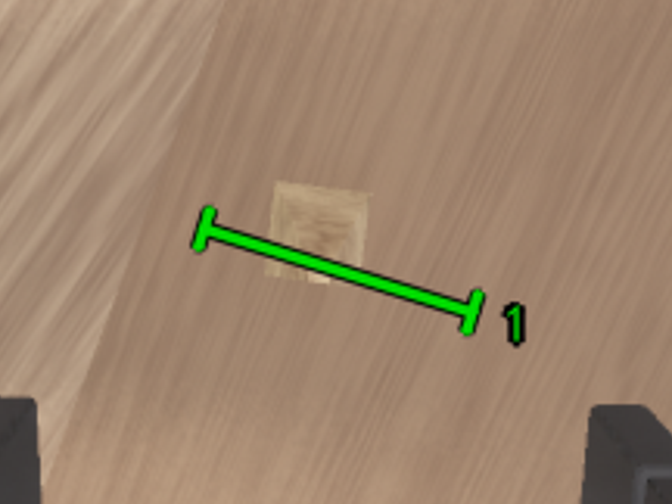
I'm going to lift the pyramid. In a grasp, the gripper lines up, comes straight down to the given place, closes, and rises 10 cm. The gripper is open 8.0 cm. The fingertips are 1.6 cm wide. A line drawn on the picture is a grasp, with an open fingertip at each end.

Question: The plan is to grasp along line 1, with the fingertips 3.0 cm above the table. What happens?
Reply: It's held firmly, and lifts cleanly.
